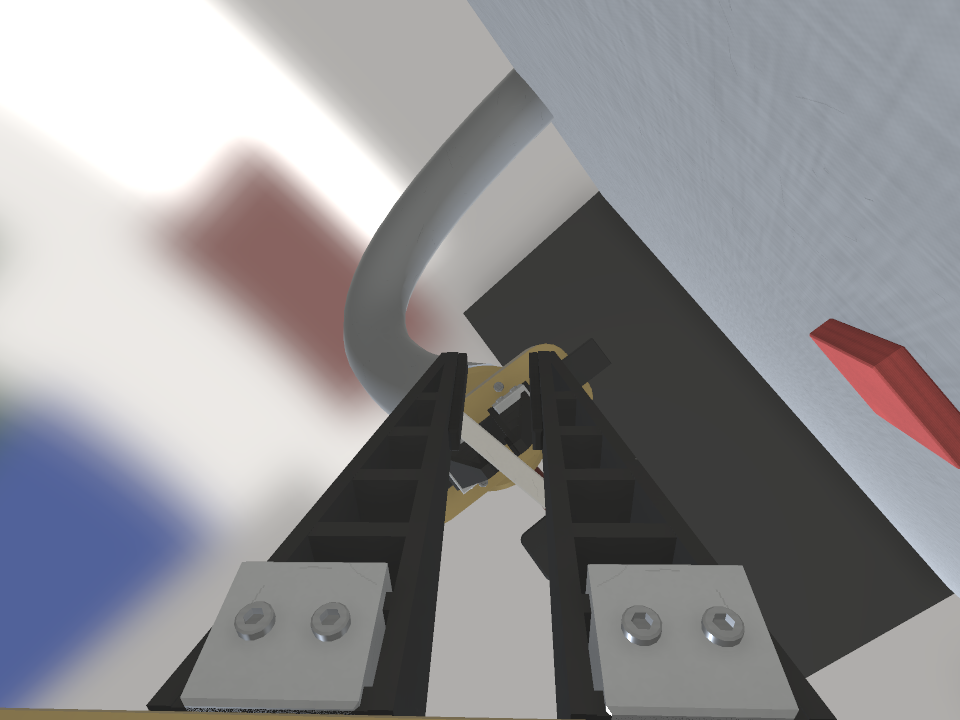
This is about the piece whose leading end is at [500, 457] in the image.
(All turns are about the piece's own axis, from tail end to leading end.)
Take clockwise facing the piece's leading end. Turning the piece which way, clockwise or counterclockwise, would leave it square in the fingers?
clockwise

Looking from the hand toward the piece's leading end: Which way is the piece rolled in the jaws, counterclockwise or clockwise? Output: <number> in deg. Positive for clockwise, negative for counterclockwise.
13

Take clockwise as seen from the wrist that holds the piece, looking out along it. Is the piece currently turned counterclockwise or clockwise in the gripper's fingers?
clockwise

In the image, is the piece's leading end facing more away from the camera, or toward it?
toward
